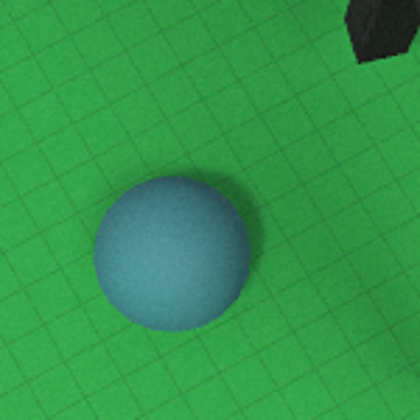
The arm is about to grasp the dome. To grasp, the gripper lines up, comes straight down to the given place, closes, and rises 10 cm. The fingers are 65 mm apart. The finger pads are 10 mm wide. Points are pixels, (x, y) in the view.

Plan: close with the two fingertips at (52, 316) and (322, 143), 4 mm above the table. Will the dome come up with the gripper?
Yes.
